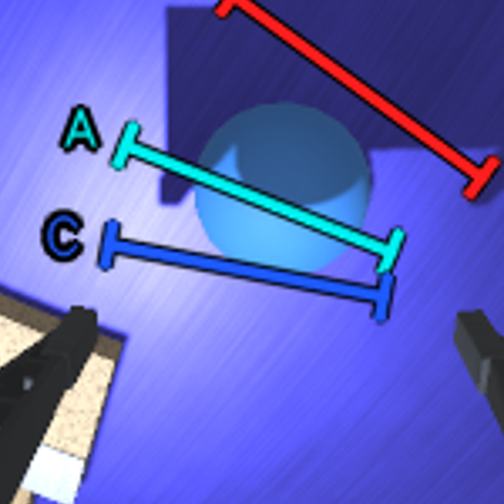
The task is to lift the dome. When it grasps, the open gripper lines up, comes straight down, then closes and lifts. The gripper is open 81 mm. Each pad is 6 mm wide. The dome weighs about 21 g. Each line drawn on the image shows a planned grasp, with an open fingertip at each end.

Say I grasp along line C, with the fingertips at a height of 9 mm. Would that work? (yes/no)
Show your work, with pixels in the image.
Open fingertips: [108, 244] and [383, 296]
Way in: clear.
The fingers overlap it by 4 mm from their tips.
They only catch its edge, so the first finger pushes it aside.
Answer: no
